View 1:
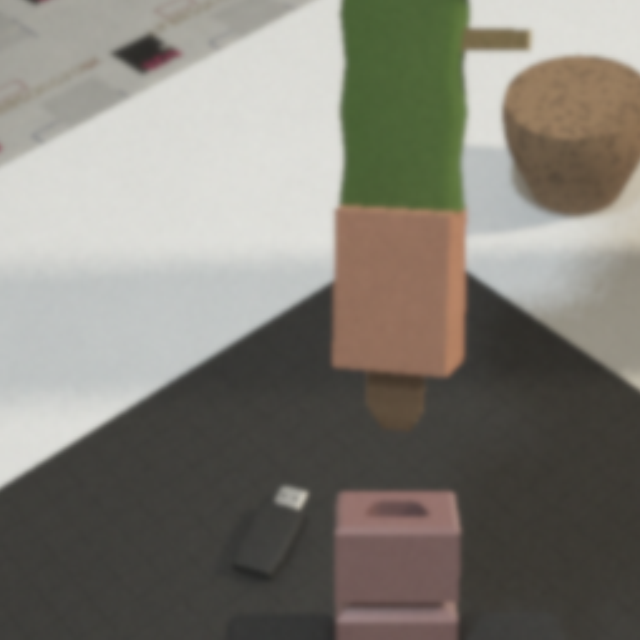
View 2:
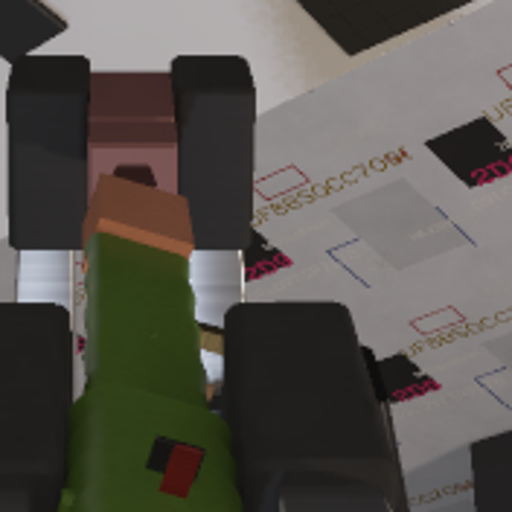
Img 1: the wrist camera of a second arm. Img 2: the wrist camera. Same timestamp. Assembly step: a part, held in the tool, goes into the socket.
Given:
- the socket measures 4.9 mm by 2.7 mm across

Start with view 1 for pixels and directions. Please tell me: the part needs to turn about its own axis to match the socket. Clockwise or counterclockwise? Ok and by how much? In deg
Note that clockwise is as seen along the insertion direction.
counterclockwise, 18°

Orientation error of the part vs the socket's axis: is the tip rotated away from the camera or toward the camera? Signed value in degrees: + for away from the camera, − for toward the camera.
-4
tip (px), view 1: x=397, y=427
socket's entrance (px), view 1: x=396, y=508
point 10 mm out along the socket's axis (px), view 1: x=398, y=385
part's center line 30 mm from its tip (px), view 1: x=404, y=21
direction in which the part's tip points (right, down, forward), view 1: [-0.01, 0.97, 0.22]
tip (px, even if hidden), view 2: x=133, y=191
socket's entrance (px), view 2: x=132, y=176
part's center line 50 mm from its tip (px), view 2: x=150, y=459
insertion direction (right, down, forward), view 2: [-0.03, -0.26, 0.97]
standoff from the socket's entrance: 6.2 mm
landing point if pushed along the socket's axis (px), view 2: x=133, y=166
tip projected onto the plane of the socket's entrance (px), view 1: x=396, y=502
